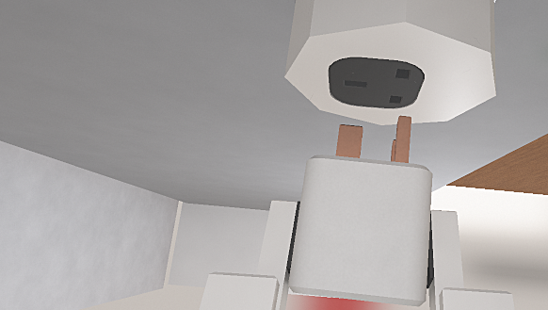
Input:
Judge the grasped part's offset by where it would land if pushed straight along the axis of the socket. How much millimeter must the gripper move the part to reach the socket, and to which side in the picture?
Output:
0.7 mm to the left
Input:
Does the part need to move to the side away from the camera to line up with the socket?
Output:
Yes
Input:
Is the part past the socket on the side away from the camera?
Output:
No
